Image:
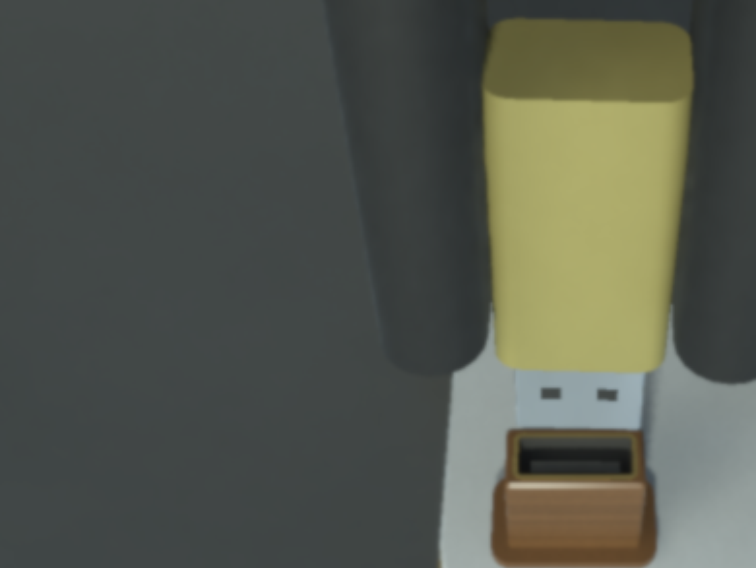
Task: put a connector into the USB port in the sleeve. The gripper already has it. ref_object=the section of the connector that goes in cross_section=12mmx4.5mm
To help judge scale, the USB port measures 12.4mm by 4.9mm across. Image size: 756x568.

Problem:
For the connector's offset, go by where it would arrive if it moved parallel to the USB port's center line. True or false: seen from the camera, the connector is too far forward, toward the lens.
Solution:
True
